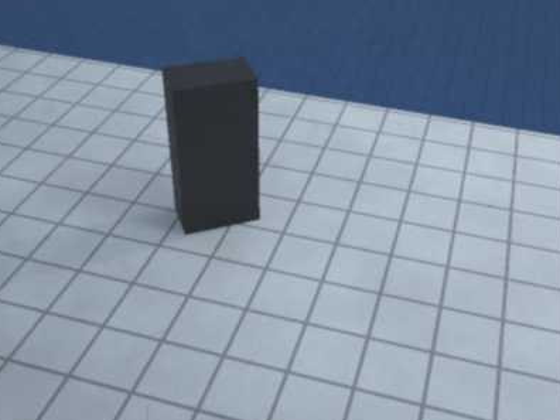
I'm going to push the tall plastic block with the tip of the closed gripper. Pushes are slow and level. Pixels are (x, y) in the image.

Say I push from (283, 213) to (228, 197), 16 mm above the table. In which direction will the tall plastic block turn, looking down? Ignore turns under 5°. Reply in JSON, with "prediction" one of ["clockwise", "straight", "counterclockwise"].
{"prediction": "counterclockwise"}
